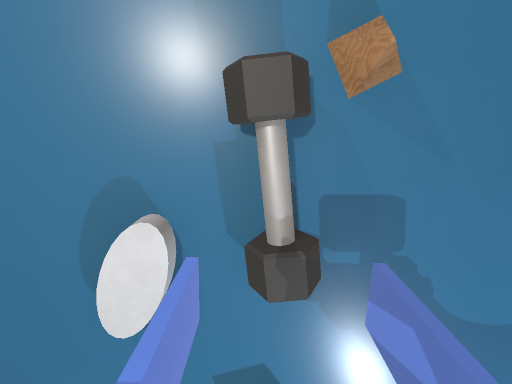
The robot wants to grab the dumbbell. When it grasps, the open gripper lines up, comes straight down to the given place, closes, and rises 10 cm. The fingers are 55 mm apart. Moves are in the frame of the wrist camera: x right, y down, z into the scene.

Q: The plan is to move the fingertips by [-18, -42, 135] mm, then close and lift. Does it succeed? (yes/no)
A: no

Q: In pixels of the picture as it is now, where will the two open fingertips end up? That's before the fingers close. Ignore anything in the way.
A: [211, 179] and [279, 181]
